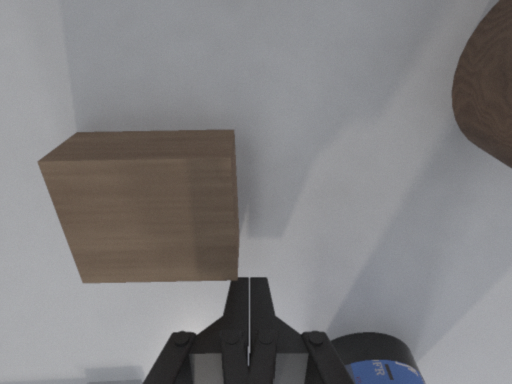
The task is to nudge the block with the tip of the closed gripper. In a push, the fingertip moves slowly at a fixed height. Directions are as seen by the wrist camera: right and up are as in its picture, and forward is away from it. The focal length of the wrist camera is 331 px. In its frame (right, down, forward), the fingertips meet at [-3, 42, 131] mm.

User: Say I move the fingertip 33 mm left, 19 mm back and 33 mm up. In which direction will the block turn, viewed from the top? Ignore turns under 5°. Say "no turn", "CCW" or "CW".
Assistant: no turn
